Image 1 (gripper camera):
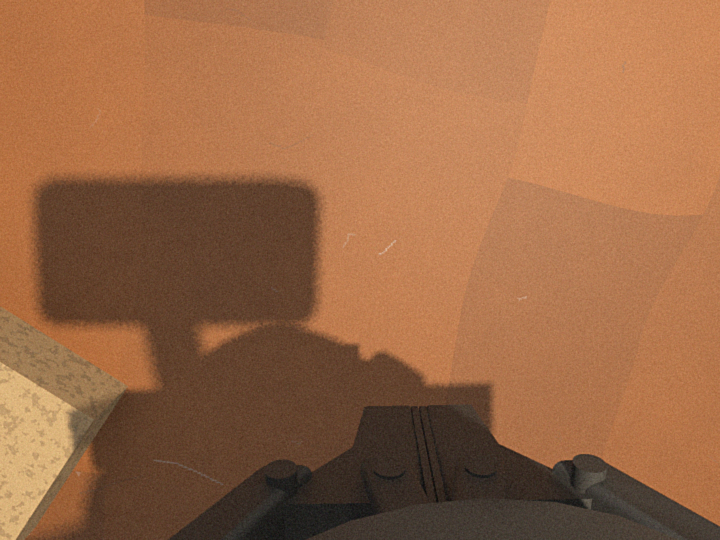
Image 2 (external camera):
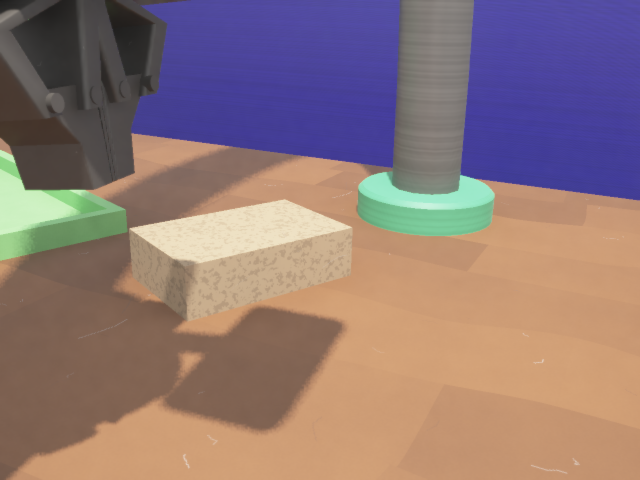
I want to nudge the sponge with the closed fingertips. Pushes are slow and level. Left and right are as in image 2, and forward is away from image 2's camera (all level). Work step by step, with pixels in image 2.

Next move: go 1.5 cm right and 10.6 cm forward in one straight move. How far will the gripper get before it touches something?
Path of the gripper's tip: (81, 181) to (202, 118)
Height above the table: 8.6 cm to 8.6 cm
Nothing is in the way.
Answer: All the way
